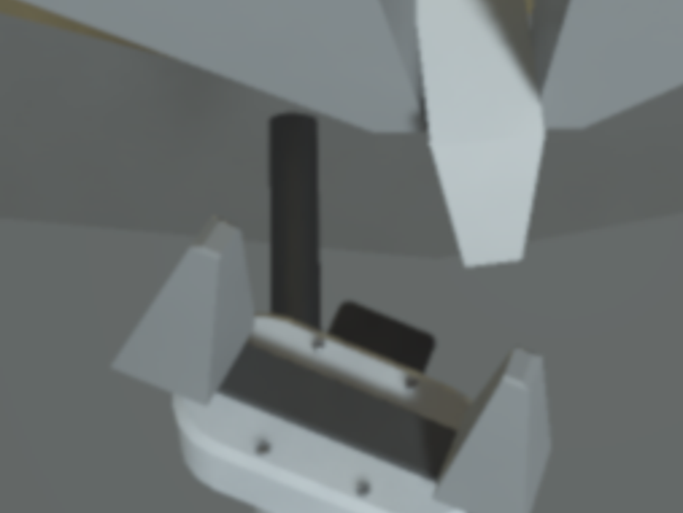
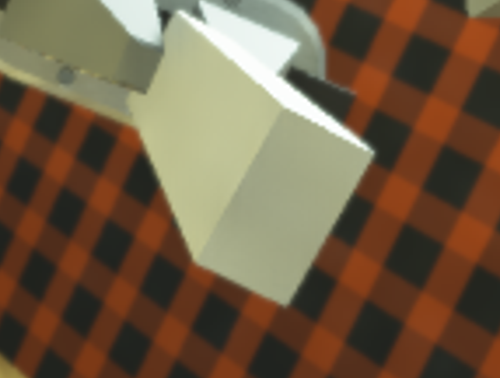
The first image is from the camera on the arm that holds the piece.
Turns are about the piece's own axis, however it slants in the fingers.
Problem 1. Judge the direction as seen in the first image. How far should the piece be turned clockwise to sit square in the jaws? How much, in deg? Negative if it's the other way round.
5
